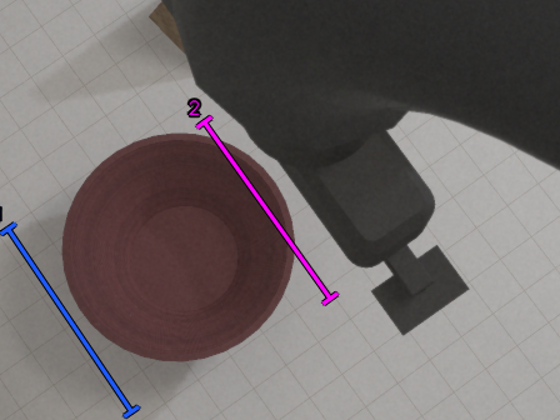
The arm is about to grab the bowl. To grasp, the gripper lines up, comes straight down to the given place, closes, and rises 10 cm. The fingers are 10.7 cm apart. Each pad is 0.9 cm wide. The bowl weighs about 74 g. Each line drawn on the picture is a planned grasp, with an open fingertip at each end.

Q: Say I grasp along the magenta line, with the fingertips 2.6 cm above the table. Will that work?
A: No
